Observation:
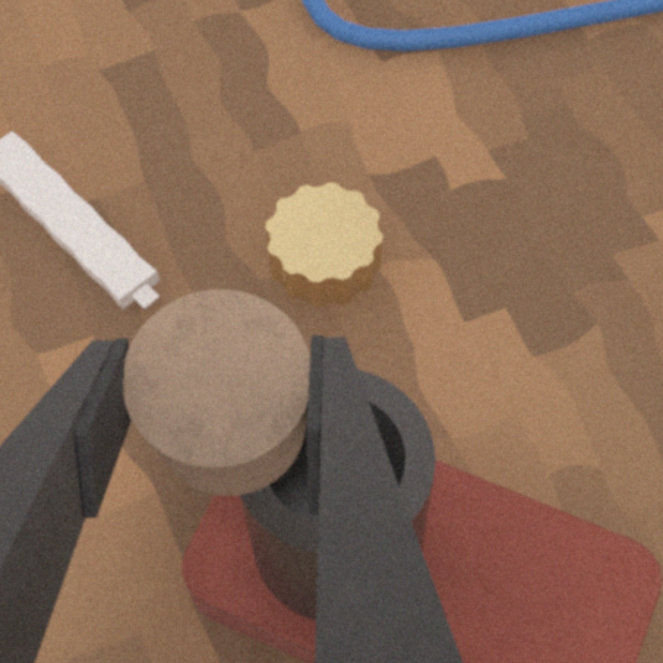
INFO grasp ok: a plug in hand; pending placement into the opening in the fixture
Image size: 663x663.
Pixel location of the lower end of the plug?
(230, 423)
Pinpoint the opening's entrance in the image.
(334, 457)
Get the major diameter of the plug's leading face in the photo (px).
150 px
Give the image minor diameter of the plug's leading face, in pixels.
140 px
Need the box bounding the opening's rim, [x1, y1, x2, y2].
[263, 393, 405, 524]
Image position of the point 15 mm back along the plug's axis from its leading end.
(222, 394)
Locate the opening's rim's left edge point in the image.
(264, 466)
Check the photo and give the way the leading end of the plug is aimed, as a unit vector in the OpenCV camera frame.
[0.00, 0.34, 0.94]
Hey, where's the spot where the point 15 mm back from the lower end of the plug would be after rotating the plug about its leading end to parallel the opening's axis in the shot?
(222, 385)
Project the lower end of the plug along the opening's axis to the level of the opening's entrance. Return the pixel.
(244, 484)
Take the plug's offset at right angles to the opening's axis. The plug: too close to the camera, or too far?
Too close
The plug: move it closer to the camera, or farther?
Farther
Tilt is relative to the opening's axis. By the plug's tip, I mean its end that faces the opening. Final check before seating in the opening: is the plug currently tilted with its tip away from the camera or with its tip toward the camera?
It is tilted with its tip 5.7° away from the camera.
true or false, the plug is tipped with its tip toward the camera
false
